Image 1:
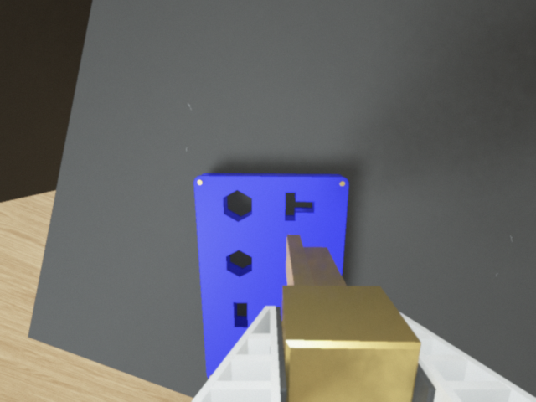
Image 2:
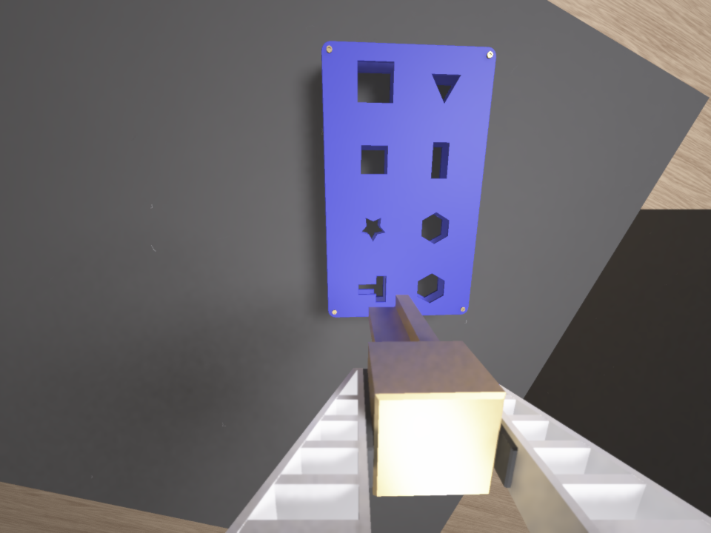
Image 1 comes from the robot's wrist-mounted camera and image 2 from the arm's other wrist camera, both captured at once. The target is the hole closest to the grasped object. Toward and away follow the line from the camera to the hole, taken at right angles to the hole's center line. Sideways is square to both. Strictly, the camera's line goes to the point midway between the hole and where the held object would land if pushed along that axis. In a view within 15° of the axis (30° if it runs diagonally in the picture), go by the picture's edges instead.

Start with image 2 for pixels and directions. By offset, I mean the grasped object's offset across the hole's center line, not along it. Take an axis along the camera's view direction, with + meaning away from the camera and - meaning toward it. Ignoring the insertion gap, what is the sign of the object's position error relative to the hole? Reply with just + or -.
-
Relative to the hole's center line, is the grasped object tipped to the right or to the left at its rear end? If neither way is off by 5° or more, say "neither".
neither
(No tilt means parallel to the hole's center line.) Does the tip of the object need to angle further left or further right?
Further left
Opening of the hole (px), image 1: [299, 207]
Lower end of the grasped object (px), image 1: [306, 253]
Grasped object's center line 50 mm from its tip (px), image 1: [323, 310]
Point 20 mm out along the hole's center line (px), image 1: [301, 213]
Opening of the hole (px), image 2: [372, 289]
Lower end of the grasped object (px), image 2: [388, 313]
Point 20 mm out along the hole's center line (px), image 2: [375, 297]
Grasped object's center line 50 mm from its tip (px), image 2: [407, 366]
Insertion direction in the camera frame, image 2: [-0.06, -0.23, 0.97]
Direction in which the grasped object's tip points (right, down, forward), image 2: [-0.02, -0.23, 0.97]
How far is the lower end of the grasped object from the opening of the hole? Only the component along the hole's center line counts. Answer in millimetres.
Can't tell exactly at this size: roughly 62 to 84 mm. A closer look would help.
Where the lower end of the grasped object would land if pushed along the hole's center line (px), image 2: [373, 279]
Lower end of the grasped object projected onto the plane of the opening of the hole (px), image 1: [298, 217]
